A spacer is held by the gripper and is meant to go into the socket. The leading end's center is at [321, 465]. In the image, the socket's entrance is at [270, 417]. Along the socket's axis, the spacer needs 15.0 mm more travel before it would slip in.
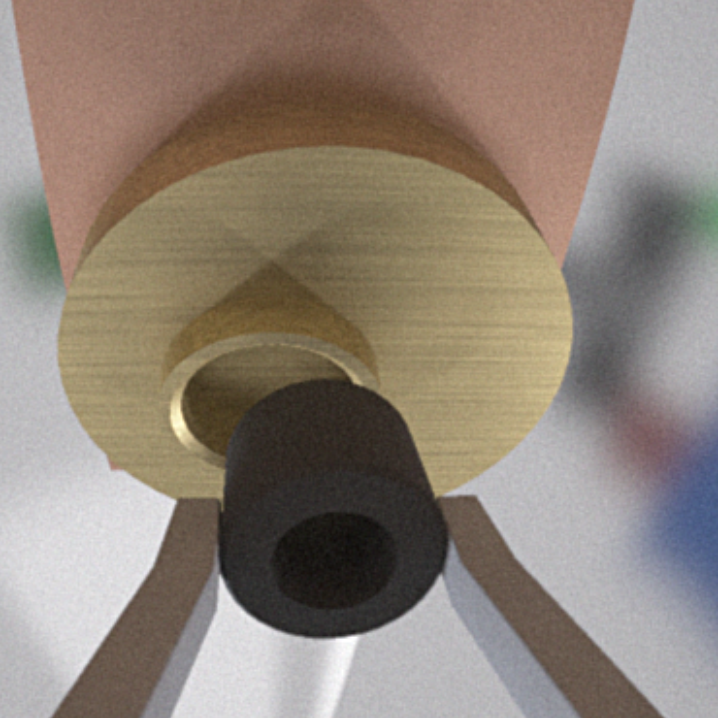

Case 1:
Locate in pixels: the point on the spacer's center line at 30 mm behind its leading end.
[335, 562]
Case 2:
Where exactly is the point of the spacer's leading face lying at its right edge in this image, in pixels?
[414, 459]
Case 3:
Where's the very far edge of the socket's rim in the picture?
[275, 471]
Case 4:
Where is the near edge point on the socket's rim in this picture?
[264, 351]
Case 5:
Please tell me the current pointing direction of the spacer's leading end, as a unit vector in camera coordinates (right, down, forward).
[0.00, -0.43, 0.90]
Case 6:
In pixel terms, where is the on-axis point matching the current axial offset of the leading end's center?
[271, 473]
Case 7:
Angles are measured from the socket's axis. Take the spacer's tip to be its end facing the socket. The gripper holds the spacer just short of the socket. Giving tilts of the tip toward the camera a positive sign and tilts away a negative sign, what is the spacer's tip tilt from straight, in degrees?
-21°
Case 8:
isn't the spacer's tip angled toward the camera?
no
